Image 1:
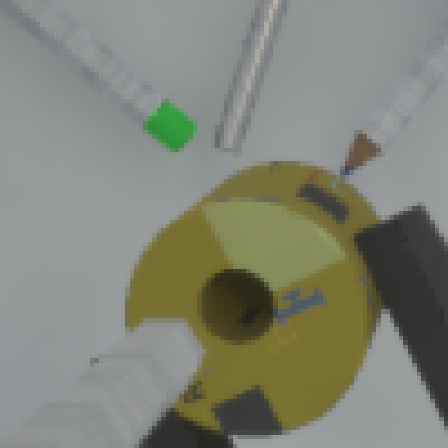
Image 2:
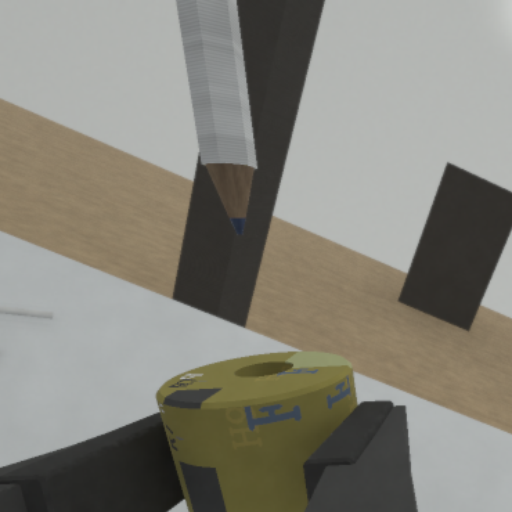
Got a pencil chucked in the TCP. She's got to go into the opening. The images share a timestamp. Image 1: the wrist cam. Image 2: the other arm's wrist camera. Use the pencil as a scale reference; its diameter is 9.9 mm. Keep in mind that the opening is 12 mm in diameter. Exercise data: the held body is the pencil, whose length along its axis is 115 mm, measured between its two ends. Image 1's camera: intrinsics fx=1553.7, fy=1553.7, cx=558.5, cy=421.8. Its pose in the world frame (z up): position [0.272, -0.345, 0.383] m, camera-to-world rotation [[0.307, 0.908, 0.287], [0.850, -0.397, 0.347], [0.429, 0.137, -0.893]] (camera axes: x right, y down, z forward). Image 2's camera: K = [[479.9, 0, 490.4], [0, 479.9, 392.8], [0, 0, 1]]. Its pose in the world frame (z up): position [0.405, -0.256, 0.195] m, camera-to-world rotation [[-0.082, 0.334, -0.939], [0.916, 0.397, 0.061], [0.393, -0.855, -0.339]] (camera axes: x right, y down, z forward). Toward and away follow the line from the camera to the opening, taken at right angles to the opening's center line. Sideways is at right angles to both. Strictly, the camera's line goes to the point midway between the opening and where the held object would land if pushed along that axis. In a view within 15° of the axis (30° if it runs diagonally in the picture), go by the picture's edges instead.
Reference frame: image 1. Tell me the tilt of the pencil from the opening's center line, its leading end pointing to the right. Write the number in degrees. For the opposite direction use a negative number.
-1

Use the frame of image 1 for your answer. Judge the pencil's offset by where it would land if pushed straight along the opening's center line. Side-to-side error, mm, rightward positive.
-2.1 mm

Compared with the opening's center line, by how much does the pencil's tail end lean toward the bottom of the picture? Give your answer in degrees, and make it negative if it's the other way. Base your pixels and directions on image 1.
-3

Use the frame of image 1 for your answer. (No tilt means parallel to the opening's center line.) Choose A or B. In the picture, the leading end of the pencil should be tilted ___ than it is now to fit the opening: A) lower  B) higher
B

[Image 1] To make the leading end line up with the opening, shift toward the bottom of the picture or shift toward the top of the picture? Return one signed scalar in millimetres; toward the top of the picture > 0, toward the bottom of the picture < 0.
-2.4
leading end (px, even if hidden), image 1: (185, 335)
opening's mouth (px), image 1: (237, 306)
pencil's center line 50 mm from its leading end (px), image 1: (96, 422)
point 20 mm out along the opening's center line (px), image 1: (212, 338)
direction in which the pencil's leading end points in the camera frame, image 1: [-0.05, -0.24, 0.97]
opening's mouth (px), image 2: (264, 368)
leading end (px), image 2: (239, 234)
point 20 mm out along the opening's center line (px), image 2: (245, 275)
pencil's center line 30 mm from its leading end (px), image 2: (216, 65)
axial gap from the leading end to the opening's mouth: 27.9 mm
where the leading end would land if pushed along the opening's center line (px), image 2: (266, 365)
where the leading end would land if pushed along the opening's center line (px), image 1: (222, 291)
